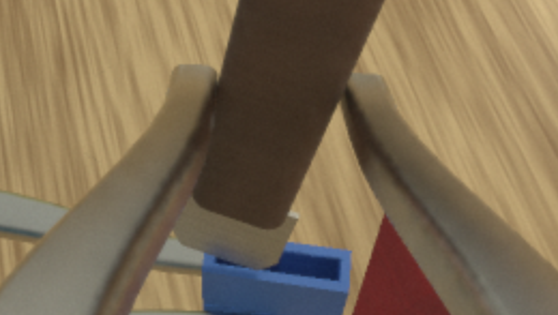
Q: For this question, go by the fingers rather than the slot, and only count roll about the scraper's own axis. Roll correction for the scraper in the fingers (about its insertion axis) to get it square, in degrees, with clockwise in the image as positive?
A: -13°
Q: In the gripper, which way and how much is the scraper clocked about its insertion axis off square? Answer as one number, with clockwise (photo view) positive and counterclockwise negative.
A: 13°
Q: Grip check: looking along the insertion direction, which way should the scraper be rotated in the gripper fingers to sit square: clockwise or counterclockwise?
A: Counterclockwise
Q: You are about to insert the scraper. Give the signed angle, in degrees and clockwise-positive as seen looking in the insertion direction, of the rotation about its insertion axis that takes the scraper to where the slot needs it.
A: -8°
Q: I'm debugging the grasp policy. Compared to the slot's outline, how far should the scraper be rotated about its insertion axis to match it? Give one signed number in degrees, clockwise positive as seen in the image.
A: -8°
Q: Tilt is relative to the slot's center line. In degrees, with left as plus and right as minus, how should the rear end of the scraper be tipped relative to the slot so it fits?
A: +7°
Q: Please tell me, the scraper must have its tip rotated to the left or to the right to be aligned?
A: To the right.
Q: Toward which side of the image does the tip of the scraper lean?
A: Left
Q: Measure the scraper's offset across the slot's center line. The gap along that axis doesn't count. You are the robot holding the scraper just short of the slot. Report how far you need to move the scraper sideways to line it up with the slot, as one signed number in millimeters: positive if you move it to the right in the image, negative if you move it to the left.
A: +12 mm
